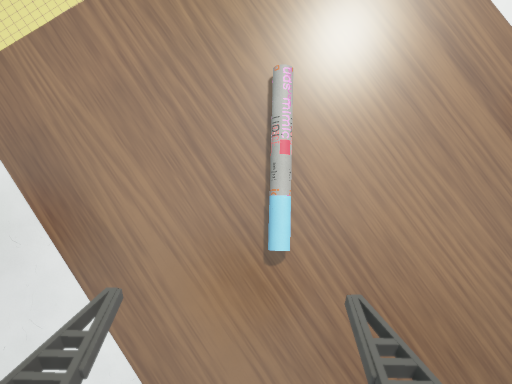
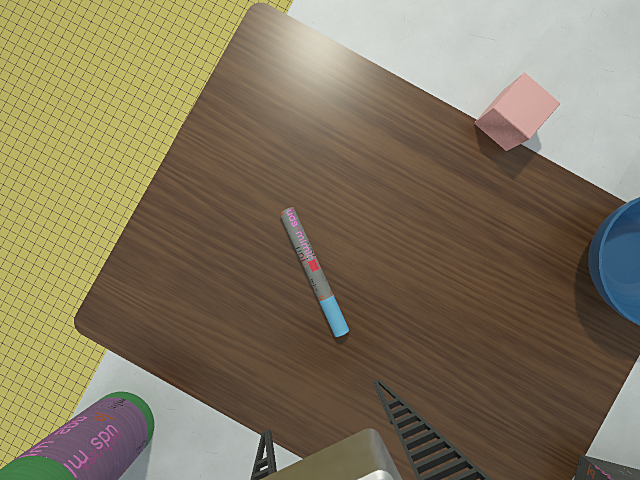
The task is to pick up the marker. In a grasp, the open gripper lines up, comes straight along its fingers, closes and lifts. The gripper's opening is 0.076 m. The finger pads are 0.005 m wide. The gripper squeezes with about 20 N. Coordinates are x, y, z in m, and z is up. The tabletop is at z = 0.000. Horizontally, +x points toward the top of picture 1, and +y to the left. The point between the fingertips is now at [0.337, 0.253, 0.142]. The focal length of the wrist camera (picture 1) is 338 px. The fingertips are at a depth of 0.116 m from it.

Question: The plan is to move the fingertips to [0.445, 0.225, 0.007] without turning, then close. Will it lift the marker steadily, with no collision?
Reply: Yes.

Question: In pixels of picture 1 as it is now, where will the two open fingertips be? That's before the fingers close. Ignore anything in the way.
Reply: [229, 114] and [327, 118]

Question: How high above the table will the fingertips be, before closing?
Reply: 0.007 m
